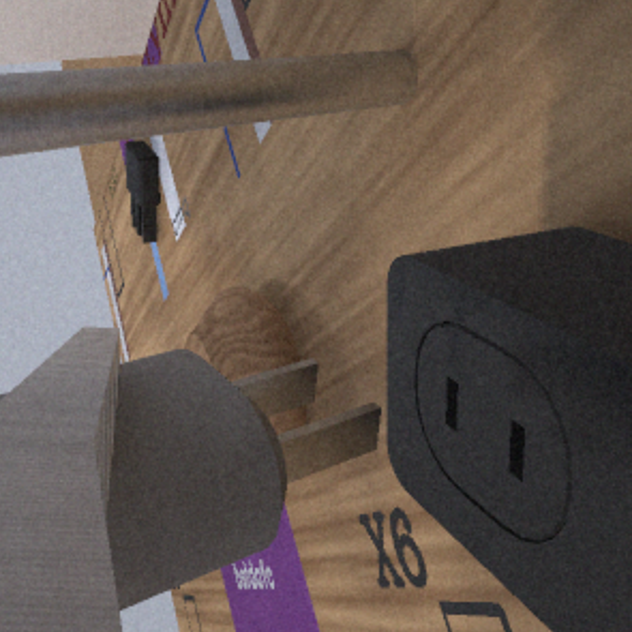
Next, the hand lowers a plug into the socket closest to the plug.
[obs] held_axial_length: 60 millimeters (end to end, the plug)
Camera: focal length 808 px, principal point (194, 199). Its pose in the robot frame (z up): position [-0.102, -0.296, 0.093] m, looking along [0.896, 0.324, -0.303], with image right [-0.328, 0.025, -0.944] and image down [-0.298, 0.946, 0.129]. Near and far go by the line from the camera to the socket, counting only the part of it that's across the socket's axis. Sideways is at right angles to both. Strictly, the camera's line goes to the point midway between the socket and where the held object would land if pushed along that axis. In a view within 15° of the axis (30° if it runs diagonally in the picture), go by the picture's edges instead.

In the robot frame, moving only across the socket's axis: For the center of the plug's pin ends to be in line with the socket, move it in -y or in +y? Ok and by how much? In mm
-y, 0.4 mm
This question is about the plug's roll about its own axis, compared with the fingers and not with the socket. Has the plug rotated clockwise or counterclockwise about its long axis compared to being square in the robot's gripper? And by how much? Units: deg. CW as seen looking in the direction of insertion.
0 degrees
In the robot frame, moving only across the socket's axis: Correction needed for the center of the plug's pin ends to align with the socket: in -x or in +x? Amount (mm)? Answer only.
-x, 11.9 mm
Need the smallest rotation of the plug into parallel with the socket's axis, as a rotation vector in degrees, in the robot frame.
[-3, 12, 0]
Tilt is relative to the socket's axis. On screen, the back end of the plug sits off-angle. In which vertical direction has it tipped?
Down
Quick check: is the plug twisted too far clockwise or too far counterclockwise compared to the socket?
clockwise
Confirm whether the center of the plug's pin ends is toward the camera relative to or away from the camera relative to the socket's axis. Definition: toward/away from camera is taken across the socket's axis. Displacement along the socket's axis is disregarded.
away
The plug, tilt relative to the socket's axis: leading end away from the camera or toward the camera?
away
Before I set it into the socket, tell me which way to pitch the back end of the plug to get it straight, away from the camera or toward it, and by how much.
Away from the camera by 11°
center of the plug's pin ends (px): (344, 401)
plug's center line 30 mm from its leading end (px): (150, 466)
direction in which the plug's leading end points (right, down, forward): [0.86, -0.13, 0.50]
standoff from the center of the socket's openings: 13.2 mm
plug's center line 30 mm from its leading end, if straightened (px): (131, 450)
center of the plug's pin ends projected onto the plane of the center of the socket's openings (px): (427, 382)
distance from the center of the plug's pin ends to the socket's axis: 11.9 mm
